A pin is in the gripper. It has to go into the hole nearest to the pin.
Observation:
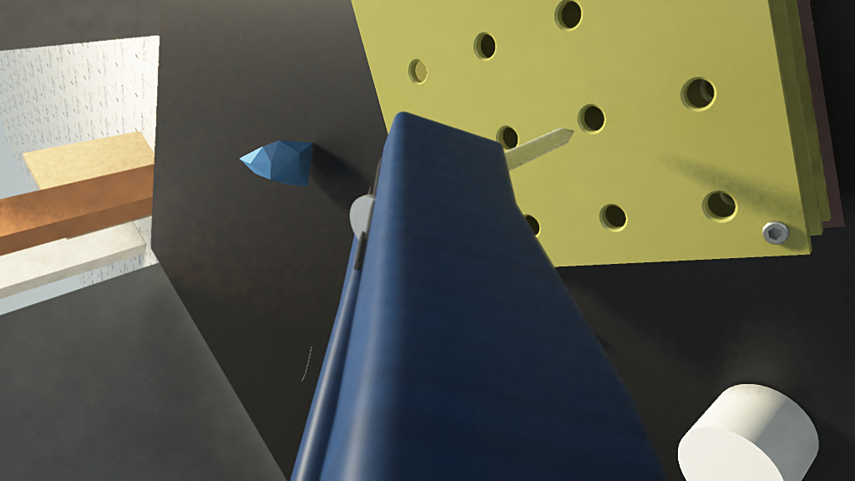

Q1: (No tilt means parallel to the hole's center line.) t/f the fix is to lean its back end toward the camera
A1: false
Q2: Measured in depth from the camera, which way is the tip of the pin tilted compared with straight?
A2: Away from the camera
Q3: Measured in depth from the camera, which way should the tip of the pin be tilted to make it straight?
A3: Toward the camera
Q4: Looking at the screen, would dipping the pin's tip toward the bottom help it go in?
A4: Yes
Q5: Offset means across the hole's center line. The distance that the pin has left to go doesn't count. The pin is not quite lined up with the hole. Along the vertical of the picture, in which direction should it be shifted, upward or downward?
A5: Upward
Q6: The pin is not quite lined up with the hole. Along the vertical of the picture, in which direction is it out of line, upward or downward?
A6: Downward
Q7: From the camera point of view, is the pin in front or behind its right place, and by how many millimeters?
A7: Behind, 2 mm
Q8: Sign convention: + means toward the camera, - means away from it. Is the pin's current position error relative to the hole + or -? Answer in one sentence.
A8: The error is -.
